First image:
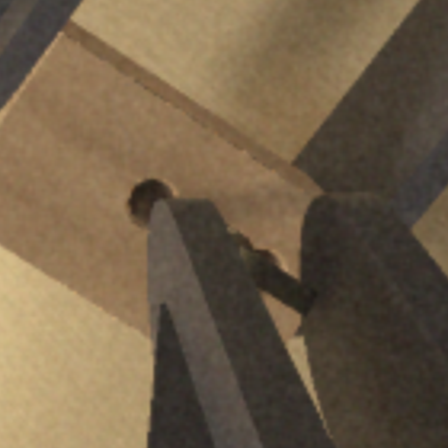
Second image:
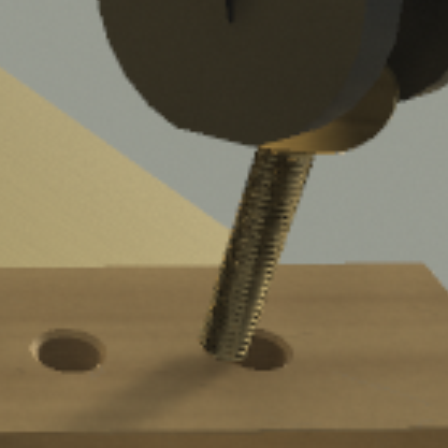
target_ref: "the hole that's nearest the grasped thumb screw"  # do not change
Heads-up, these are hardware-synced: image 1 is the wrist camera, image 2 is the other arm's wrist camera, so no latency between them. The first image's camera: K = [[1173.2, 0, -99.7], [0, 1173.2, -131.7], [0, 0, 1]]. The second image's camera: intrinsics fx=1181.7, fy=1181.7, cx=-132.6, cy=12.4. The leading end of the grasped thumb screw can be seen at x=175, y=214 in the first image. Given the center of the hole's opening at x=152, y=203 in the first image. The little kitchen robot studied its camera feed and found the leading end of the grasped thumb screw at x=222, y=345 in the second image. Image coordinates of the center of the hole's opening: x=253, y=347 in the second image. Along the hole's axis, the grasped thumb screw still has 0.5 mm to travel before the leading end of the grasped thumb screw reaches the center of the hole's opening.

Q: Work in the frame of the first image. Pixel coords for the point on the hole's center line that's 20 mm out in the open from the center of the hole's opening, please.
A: x=209, y=288
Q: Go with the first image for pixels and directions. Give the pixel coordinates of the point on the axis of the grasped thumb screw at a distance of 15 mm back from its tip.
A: x=218, y=243
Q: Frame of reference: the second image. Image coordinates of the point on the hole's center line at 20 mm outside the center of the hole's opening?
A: x=274, y=117
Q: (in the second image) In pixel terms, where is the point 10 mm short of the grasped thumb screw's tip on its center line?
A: x=254, y=247
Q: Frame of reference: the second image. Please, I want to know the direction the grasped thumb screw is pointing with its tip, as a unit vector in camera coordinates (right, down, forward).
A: [-0.10, 0.88, 0.47]
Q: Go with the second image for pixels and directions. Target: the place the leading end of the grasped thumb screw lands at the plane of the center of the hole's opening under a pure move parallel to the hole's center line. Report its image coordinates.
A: x=222, y=351
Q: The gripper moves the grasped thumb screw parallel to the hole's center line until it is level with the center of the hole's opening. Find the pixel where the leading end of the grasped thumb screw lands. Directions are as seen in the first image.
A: x=174, y=212
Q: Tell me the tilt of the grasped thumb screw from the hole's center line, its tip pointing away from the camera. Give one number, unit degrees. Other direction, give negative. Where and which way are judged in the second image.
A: 7
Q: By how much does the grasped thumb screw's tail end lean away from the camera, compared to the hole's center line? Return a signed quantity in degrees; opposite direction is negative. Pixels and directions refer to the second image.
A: -7
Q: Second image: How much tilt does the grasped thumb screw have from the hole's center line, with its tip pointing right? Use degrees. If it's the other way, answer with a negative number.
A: -10
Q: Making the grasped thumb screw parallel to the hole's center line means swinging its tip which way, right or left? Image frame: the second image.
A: right
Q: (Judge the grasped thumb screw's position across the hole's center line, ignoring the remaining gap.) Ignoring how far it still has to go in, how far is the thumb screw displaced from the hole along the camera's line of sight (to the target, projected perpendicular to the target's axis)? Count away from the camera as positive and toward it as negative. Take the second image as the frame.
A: -1 mm
